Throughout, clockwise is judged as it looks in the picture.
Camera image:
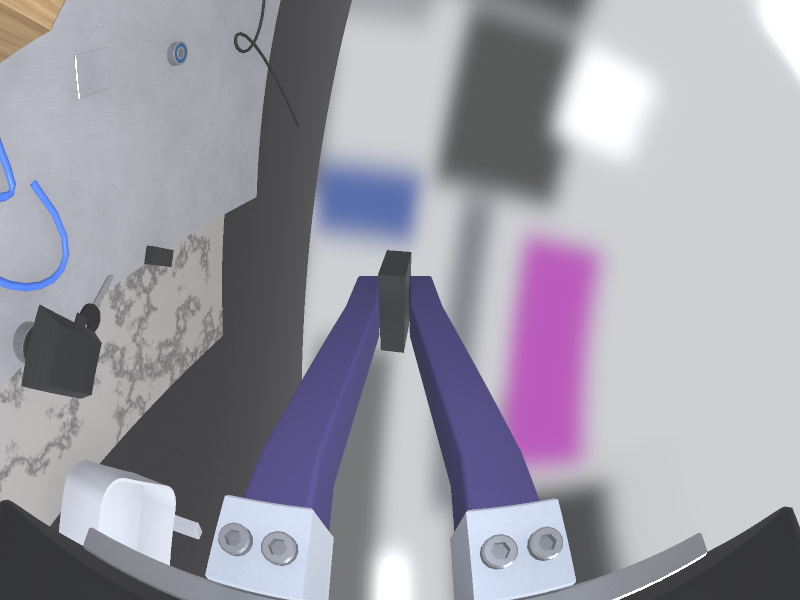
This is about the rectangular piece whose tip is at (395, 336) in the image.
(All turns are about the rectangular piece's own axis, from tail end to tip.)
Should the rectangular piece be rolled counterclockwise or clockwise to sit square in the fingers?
Counterclockwise

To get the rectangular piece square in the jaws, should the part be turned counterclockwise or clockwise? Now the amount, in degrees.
Counterclockwise, 8.3°
